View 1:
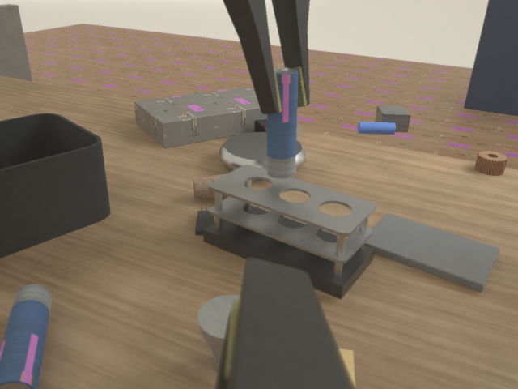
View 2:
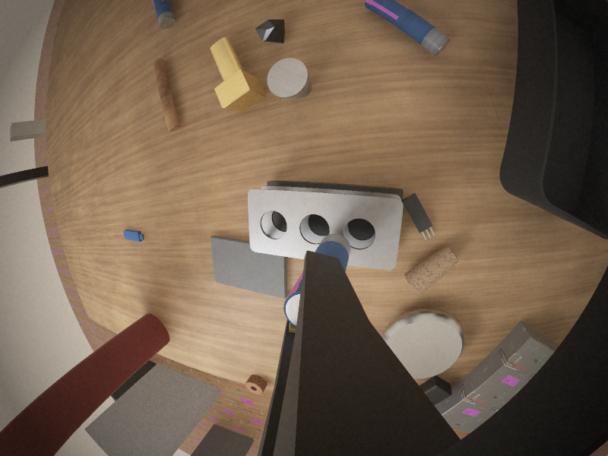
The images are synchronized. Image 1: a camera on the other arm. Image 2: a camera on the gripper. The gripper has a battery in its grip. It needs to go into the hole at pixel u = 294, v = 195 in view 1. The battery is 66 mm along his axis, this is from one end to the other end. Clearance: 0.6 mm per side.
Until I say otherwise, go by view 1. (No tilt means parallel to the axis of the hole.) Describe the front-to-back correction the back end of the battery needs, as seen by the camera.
Leaning toward the camera
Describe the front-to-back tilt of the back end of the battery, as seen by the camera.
Leaning away from the camera
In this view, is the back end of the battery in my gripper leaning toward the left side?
Yes
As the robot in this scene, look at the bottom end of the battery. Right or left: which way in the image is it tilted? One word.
right
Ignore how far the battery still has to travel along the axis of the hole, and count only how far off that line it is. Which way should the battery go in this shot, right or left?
It should go right.
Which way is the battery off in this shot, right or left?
It's off to the left.
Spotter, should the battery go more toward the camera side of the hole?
Yes
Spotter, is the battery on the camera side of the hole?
No
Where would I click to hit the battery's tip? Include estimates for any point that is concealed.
(281, 173)
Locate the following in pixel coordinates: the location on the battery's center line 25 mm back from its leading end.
(281, 136)
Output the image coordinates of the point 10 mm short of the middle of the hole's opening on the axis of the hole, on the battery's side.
(295, 180)
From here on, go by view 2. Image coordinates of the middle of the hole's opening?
(314, 229)
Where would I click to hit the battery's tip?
(335, 248)
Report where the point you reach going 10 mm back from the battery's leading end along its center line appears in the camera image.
(332, 254)
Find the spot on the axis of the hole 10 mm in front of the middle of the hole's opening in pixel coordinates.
(309, 234)
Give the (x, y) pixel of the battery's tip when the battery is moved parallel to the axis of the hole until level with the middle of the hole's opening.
(337, 244)
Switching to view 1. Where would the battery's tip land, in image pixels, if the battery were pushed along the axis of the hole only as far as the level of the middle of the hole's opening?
(280, 184)
